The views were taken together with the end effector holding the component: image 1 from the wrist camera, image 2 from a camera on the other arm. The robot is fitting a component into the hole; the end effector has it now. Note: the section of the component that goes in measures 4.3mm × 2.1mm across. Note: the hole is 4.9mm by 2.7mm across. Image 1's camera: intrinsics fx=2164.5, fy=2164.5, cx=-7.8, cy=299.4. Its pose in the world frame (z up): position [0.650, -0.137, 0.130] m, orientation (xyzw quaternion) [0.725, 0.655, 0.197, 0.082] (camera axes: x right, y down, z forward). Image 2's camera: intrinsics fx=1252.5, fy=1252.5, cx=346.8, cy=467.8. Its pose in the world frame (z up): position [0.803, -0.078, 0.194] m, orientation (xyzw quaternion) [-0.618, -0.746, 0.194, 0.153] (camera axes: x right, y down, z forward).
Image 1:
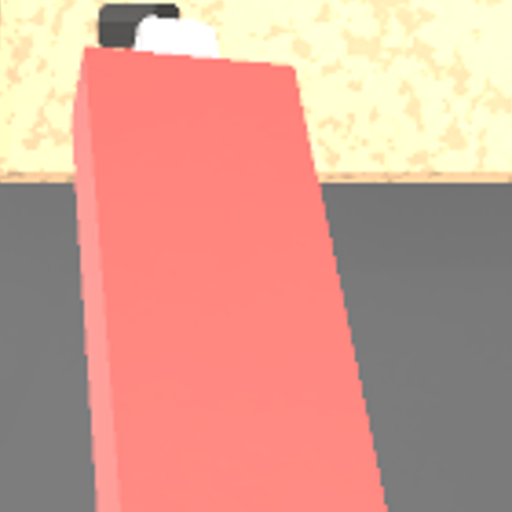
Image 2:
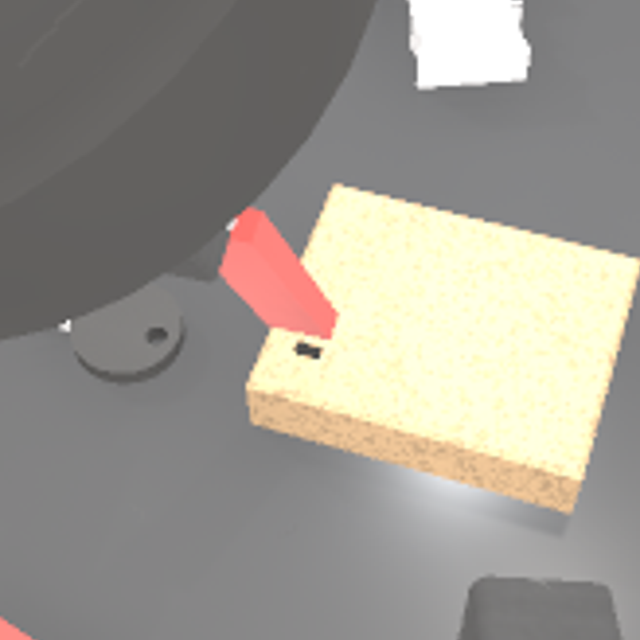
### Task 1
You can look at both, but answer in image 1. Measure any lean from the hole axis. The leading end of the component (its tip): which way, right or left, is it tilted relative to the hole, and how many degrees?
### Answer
Right, 9°

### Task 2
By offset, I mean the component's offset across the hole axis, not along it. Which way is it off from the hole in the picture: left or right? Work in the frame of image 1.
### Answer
Right

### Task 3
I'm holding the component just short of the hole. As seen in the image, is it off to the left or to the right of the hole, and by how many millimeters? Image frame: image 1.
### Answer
To the right, 0.8 mm

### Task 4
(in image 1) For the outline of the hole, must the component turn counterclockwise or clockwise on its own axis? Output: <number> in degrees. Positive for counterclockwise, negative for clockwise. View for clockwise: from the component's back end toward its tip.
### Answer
1

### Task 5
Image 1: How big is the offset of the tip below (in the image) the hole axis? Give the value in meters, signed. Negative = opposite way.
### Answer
-0.0009

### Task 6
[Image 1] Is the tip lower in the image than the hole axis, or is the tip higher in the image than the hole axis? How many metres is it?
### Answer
0.0009 m higher

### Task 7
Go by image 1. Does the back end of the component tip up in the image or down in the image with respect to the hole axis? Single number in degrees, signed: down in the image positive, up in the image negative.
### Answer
18
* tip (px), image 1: [173, 31]
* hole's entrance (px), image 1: [138, 26]
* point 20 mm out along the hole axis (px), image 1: [236, 133]
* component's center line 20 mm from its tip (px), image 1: [204, 264]
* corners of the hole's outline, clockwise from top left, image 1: [99, 2], [182, 4], [177, 49], [95, 48]
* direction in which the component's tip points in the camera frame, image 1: [-0.01, -0.65, 0.76]
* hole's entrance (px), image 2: [308, 350]
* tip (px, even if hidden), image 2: [313, 331]
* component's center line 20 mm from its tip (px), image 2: [278, 290]
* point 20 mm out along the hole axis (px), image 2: [303, 279]
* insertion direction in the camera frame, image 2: [0.01, 0.48, 0.88]
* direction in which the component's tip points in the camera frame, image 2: [0.24, 0.21, 0.95]
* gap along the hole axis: 0.0047 m
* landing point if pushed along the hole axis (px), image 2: [314, 347]
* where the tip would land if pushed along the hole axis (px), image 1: [152, 9]
